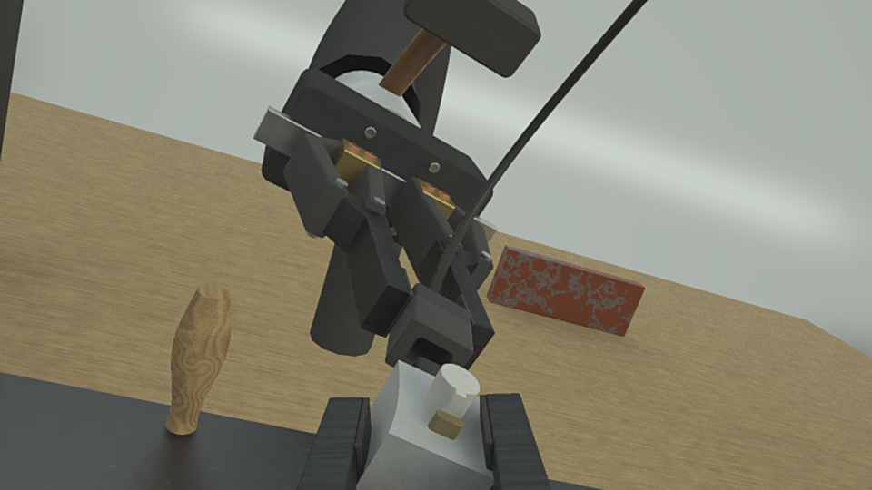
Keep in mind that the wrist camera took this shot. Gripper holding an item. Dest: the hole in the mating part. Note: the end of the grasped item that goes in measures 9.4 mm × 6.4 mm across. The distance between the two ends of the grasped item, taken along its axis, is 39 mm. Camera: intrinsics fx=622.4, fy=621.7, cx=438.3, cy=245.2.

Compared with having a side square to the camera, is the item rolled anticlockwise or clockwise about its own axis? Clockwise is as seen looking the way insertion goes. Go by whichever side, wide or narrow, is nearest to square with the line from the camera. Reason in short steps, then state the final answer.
Across its tip, its midline runs from [412, 364] to [445, 379]
Square to the camera, that would run from [410, 371] to [447, 373]
So it's rolled about 25° clockwise
Answer: clockwise

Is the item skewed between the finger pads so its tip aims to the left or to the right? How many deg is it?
right, 2 degrees

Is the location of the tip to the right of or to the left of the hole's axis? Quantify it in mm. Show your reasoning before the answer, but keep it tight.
Tip at [429, 372], hole at [429, 357]
Gap along the axis ≈ 12.2 mm
Pushed straight in, it lands at [429, 347]
Its miss has a component of 0.6 px to the right
Scale that way ≈ 3.8 px/mm
Offset = 0.6 / 3.8 = 0.2 mm
Answer: right, 0.2 mm

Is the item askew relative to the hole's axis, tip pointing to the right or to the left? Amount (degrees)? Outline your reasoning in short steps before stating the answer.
Tip at [429, 372]
30 mm back along its center line: [425, 455]
If it were straight, that would be at [426, 452]
The difference has a component of 1.8 px to the left
At about 5.03 px/mm, that's 1.8 / 5.03 = 0.4 mm
Its back end leans asin(0.4 / 30) = 1° that way, so its tip points to the right
Answer: right, 1 degree

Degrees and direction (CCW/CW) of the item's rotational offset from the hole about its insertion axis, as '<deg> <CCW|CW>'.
4 CCW

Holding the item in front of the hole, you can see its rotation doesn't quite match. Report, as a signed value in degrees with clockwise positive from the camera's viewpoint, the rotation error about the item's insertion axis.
-4 degrees

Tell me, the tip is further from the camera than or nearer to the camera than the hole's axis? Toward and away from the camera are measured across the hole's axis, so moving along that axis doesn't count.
nearer

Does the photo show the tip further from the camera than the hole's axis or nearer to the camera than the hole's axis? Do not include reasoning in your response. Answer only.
nearer

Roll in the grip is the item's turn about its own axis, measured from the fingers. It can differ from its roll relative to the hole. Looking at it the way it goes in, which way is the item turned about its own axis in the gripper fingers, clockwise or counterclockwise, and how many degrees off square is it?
29° clockwise

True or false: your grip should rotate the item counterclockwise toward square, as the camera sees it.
True
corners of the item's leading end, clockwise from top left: [418, 355], [451, 370], [439, 389], [407, 374]
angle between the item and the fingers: 3 degrees
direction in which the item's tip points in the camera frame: [0.01, -0.36, 0.93]
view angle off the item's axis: 33 degrees
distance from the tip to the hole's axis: 2.8 mm
